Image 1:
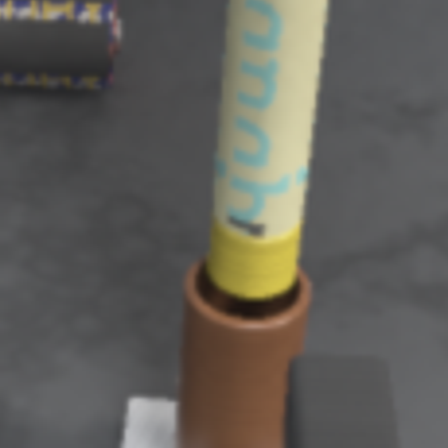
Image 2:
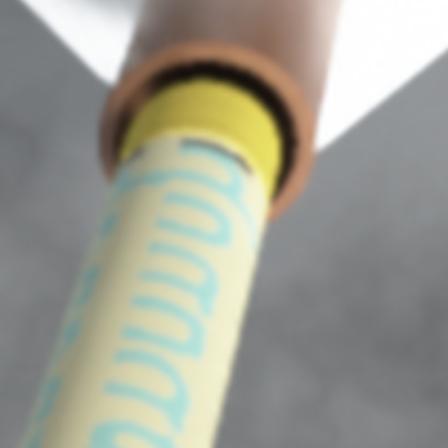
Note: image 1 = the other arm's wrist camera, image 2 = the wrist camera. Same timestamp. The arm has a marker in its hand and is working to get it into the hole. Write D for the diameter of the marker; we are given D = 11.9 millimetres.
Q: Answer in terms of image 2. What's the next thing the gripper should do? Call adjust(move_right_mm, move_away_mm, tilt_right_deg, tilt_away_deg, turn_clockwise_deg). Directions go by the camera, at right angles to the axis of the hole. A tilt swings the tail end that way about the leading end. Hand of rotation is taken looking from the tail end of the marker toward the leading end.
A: adjust(0.0, 0.4, 0, 0, 0)
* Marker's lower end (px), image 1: [251, 274]
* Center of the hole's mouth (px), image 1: [247, 284]
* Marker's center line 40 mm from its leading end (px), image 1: [275, 29]
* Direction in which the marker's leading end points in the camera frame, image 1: [-0.04, 0.79, 0.61]
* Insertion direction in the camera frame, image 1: [-0.04, 0.79, 0.62]
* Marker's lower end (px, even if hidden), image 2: [203, 148]
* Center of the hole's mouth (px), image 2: [204, 144]
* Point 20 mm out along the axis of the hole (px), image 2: [175, 245]
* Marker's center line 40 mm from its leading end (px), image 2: [139, 368]
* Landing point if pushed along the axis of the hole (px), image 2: [205, 140]
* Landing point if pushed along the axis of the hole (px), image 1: [250, 283]
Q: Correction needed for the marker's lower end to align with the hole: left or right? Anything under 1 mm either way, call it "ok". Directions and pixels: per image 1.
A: ok
